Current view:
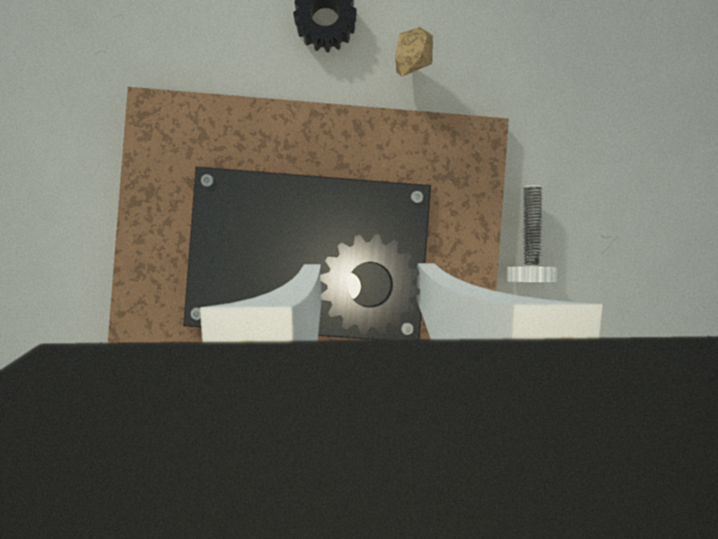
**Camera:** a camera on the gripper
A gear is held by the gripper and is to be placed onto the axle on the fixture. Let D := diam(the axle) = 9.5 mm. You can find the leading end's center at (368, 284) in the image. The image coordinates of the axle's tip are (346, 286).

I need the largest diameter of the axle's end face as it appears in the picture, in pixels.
28
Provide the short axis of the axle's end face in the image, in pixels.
28
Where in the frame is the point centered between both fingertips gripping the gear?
(369, 281)
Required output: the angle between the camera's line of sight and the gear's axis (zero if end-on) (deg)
2
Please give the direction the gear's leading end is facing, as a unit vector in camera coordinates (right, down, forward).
[-0.02, 0.01, 1.00]
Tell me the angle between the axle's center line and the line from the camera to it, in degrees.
1
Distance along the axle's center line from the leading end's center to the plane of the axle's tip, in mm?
Unclear when looking along the axis: probably 25 to 45 mm. A side view would help.
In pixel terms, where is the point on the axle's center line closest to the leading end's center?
(346, 289)
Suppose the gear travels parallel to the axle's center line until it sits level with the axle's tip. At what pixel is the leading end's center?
(363, 282)
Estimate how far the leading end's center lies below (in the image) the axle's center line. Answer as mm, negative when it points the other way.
-1.5
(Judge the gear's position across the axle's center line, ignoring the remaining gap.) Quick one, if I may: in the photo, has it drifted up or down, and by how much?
Up, 1.5 mm
